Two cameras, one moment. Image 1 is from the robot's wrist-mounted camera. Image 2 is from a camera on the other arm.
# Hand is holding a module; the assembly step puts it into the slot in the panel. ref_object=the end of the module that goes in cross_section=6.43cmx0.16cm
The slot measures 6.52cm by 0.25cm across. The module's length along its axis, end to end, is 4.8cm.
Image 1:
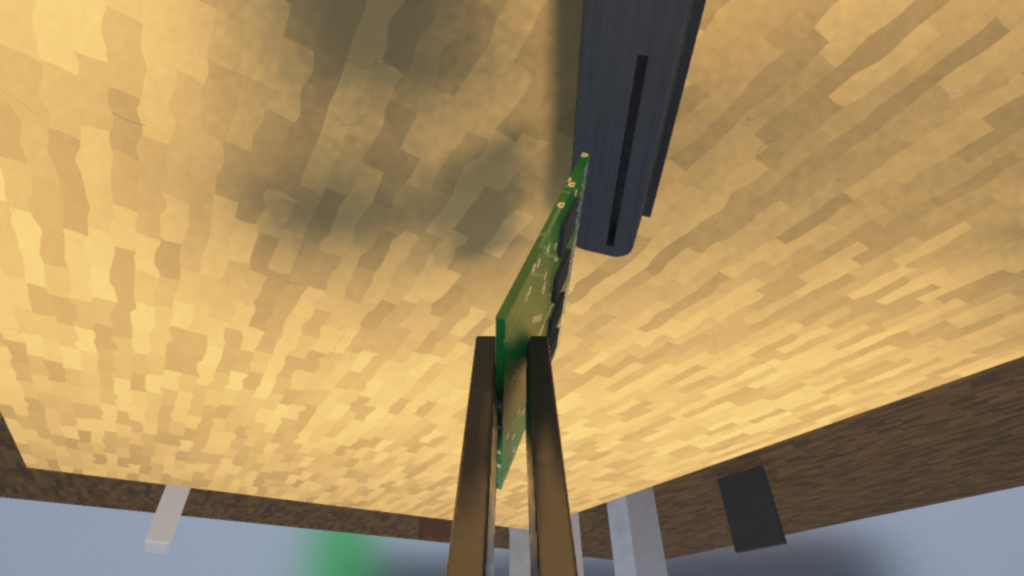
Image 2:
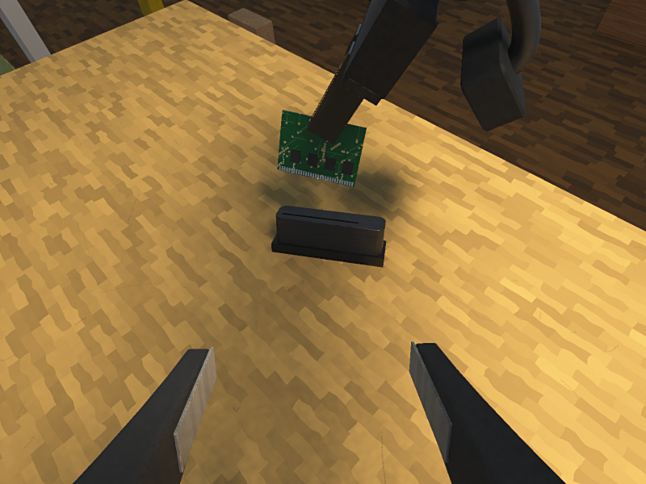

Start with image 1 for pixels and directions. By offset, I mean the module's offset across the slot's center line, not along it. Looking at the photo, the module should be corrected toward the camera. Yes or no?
Yes
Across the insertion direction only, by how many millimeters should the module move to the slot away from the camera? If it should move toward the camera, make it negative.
-6 mm
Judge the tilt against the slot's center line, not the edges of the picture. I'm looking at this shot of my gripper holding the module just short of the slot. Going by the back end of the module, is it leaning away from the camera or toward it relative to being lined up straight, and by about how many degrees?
Toward the camera, 6°
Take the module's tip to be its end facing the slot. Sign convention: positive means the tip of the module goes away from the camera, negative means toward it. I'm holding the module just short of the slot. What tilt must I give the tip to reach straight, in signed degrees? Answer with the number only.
-6
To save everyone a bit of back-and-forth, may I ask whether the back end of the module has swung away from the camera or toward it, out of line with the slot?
Toward
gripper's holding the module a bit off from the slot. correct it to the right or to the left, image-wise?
to the right
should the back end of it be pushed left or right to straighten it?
right
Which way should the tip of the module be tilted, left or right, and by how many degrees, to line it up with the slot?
Left, 2 degrees
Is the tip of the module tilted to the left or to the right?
The tip is tilted to the right.
